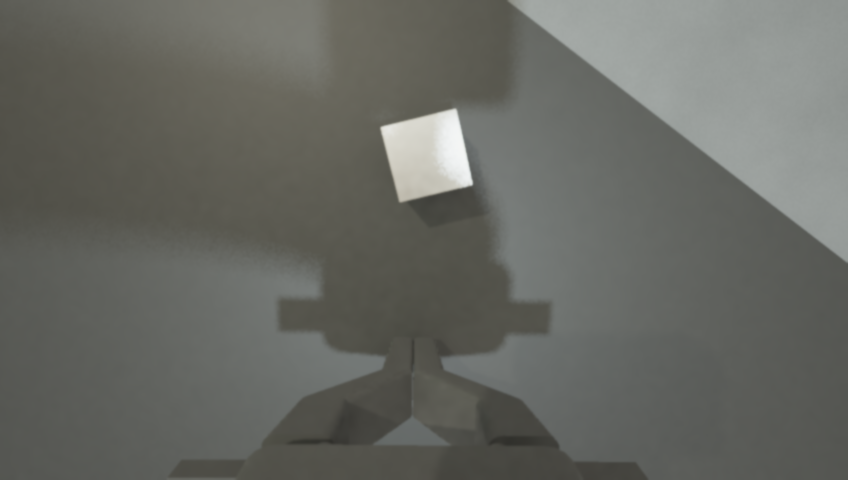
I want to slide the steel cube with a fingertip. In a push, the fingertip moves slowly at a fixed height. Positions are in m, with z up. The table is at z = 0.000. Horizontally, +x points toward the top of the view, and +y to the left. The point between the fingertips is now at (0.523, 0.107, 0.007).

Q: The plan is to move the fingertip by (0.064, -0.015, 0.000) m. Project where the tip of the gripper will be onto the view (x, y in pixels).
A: (458, 173)

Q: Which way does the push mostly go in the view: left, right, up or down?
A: up

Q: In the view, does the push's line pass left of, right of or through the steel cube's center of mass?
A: Right of it

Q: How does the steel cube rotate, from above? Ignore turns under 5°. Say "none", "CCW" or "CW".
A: CCW

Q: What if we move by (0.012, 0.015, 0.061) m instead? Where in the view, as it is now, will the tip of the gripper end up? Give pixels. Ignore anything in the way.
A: (333, 451)
